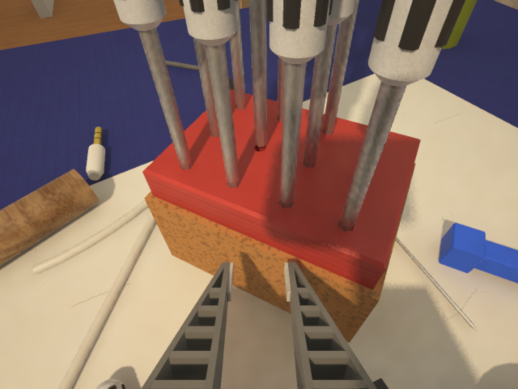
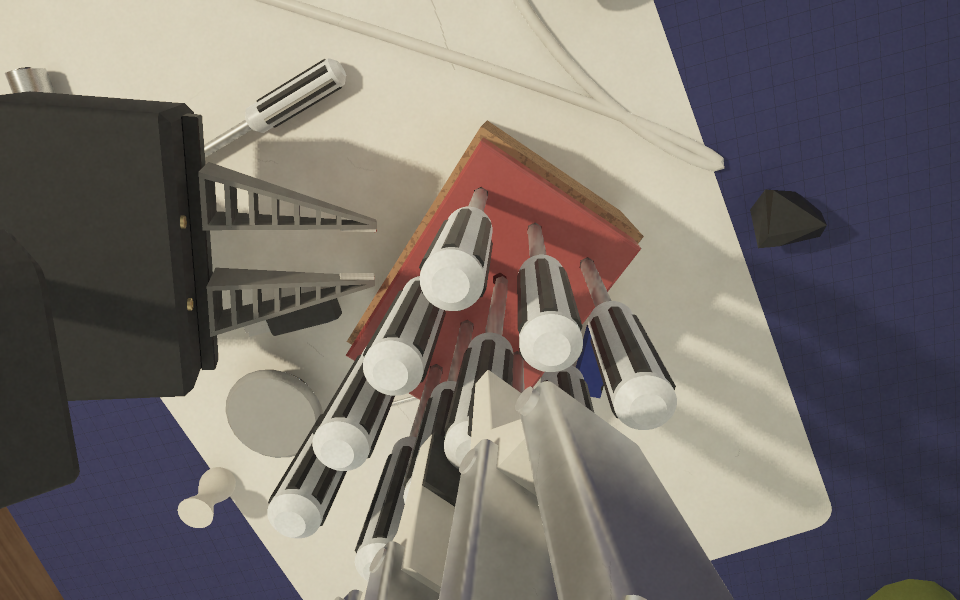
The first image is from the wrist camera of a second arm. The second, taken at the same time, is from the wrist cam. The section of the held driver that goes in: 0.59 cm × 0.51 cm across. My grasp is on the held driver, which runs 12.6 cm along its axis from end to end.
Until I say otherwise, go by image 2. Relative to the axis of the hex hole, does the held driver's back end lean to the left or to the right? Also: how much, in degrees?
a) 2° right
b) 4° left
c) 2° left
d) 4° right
c
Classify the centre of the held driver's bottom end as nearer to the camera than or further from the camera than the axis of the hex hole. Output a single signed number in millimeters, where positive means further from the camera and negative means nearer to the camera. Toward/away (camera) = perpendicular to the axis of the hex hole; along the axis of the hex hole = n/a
0.5
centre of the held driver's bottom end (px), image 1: (261, 143)
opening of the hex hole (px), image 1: (260, 147)
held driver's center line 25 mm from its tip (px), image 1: (260, 100)
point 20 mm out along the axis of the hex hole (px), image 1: (259, 113)
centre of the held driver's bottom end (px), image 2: (501, 282)
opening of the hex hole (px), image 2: (499, 279)
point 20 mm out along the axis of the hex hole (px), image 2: (498, 295)
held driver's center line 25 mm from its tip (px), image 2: (498, 302)
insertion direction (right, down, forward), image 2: [0.07, -0.33, 0.94]
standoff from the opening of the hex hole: 1.7 mm
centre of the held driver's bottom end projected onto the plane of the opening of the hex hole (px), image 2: (501, 281)
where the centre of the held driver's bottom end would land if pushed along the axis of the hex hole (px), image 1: (261, 146)
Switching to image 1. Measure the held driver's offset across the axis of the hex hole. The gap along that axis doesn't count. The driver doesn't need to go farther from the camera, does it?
No, it doesn't.
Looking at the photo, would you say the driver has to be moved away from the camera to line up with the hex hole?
No
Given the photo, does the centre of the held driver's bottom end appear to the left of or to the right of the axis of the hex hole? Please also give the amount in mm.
right, 0.5 mm
